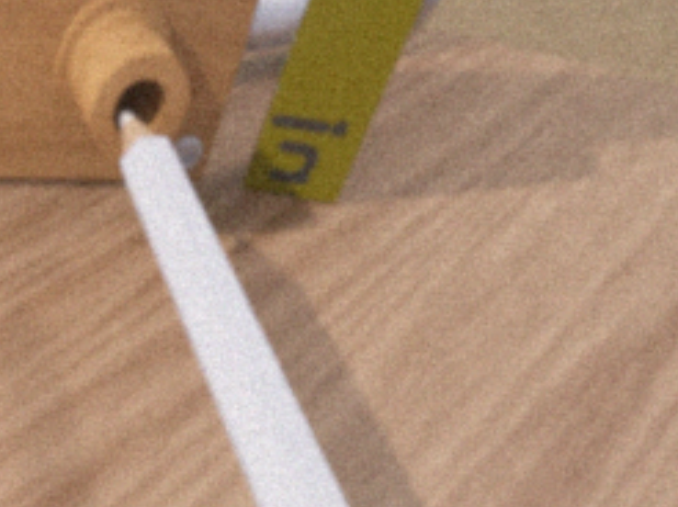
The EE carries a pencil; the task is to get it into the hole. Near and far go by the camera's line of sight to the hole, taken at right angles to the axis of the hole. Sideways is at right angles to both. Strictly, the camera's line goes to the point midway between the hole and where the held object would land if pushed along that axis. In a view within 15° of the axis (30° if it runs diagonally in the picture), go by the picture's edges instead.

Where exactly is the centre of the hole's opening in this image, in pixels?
(139, 108)

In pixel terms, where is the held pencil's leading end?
(125, 115)

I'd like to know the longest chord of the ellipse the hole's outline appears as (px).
65 px

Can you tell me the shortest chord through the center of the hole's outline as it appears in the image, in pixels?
48 px

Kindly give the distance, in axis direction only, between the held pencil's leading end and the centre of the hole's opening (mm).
2 mm

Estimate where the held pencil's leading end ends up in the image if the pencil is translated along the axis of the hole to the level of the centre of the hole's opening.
(123, 111)

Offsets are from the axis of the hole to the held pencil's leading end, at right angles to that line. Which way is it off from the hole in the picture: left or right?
Left

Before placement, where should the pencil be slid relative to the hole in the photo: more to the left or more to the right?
It should be slid more to the right.

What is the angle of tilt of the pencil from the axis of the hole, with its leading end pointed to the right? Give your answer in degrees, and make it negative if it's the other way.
1
